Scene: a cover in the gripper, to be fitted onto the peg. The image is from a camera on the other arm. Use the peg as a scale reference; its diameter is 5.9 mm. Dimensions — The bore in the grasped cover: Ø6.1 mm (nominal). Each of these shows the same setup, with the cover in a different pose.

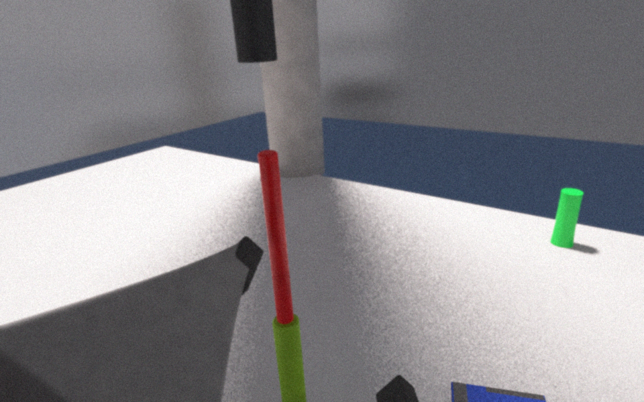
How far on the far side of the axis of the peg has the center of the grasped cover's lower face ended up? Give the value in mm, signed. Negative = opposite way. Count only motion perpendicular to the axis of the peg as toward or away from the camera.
0.0

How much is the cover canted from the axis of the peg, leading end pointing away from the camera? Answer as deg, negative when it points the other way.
0

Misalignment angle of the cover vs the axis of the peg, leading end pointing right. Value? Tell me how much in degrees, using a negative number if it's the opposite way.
0

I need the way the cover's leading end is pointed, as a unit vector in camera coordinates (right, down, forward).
[0.05, 0.92, 0.39]

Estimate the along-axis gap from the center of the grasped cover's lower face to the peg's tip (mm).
25.1 mm

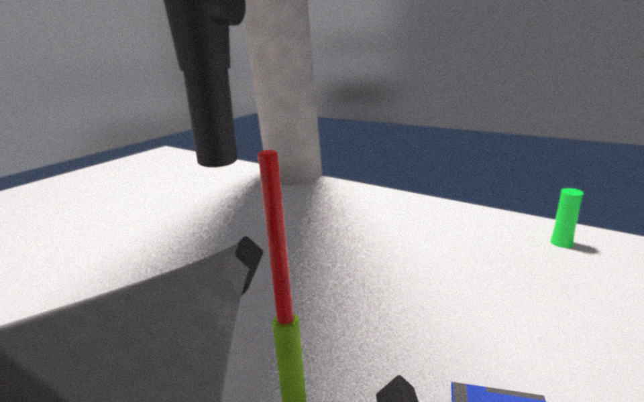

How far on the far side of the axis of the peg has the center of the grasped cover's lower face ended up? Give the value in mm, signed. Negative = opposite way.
-7.7

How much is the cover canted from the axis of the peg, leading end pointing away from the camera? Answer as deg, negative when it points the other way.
3

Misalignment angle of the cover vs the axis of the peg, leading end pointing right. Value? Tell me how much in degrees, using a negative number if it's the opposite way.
-2

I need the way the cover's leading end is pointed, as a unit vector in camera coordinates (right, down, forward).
[0.01, 0.90, 0.44]

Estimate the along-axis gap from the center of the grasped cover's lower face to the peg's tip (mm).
1.1 mm

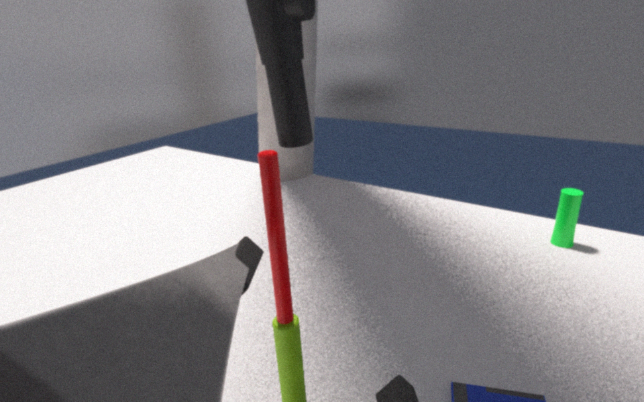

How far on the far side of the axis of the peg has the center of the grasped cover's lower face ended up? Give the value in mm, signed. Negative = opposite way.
5.0

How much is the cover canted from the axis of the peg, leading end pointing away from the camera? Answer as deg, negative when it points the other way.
1

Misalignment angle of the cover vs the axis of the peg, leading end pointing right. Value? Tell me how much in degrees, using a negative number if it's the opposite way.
5

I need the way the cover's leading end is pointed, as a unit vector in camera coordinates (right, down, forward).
[0.13, 0.90, 0.41]

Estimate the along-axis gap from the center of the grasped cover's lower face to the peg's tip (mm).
0.8 mm

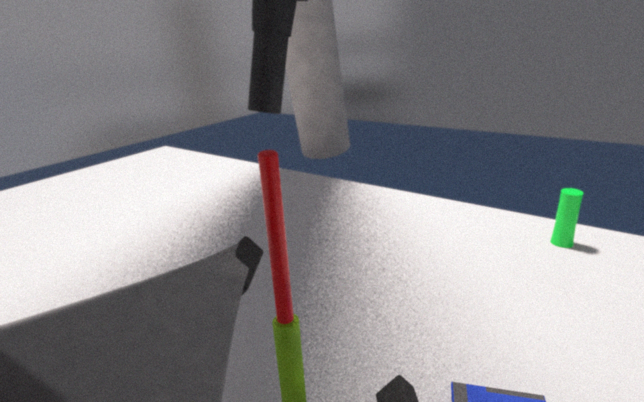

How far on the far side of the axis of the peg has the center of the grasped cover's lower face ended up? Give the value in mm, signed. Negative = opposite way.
15.5

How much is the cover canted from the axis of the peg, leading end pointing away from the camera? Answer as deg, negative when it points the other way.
-8

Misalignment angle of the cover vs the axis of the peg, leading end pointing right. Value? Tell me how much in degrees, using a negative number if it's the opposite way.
-11

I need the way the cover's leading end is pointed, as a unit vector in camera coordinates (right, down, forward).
[-0.13, 0.97, 0.23]

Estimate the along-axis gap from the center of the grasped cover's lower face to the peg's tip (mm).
8.9 mm

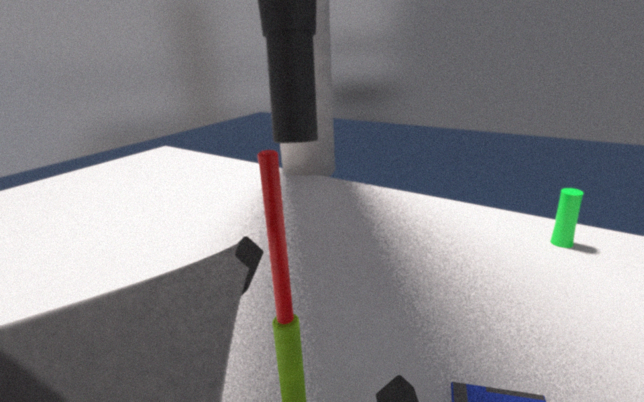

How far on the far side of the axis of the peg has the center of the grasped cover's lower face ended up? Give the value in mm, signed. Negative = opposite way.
-21.6

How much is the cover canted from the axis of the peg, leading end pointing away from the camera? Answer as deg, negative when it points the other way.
-10

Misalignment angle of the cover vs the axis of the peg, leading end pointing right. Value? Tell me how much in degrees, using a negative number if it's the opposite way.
-1

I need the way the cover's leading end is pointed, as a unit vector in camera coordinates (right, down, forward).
[0.05, 0.98, 0.22]

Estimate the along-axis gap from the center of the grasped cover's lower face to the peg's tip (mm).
7.9 mm

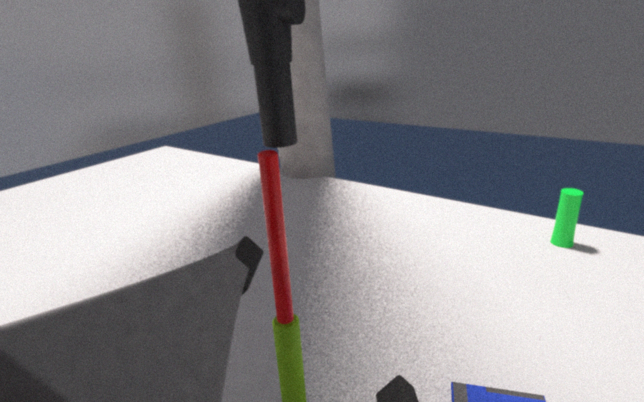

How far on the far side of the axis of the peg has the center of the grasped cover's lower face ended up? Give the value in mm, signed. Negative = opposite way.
7.5

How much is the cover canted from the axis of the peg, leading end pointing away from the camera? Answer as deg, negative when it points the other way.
-1

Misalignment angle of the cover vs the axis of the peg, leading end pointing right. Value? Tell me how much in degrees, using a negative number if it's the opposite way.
1

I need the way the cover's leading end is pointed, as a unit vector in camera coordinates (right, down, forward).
[0.07, 0.92, 0.38]

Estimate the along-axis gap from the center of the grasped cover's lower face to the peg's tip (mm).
0.3 mm

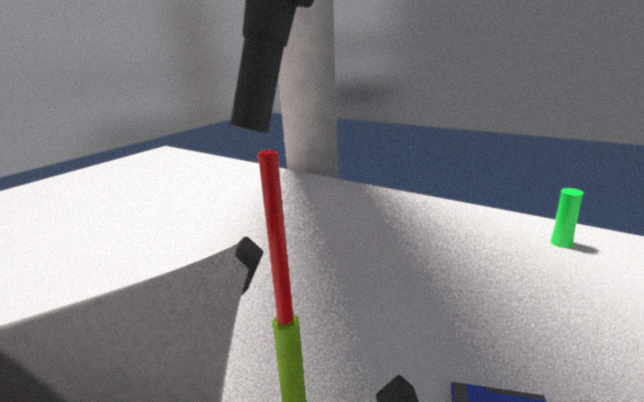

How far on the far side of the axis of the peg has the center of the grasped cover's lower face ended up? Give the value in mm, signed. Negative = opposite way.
-3.5

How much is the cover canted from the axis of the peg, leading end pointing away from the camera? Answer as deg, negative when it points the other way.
-11

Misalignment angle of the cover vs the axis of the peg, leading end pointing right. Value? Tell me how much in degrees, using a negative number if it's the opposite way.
-17

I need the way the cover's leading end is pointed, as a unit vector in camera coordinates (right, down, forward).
[-0.20, 0.97, 0.15]

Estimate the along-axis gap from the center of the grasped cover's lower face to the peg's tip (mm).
7.8 mm

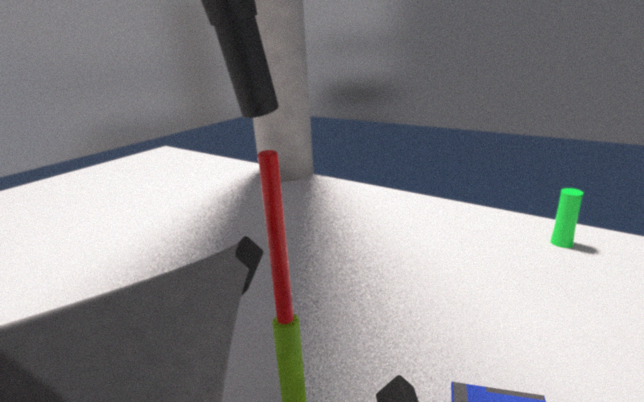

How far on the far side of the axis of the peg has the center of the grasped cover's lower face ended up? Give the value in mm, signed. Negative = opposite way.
-1.0

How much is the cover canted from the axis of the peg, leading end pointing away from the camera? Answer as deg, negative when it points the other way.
6

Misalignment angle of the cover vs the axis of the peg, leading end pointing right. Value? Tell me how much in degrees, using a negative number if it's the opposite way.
10

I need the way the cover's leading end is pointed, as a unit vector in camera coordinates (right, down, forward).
[0.20, 0.85, 0.49]

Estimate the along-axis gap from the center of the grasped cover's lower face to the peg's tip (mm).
12.0 mm
